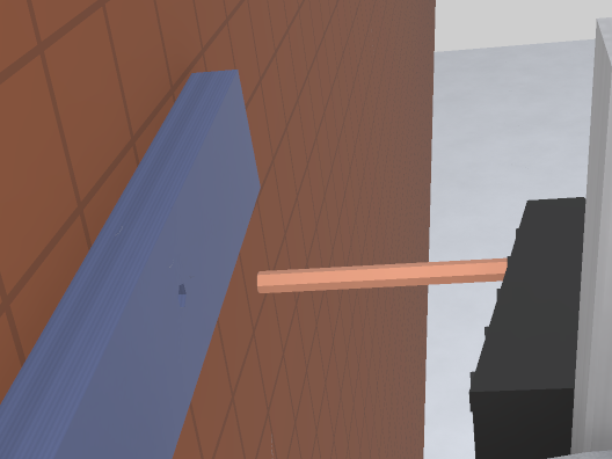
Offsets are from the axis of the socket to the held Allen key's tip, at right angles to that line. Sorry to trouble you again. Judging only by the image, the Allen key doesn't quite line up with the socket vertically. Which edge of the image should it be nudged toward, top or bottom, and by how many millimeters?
Bottom, 1.4 mm
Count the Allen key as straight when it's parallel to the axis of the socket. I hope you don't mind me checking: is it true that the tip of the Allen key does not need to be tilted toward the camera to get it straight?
Yes
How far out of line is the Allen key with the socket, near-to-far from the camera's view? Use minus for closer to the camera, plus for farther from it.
+5.9 mm
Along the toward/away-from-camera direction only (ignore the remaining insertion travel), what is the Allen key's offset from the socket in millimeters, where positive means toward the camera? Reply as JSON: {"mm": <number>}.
{"mm": -5.9}
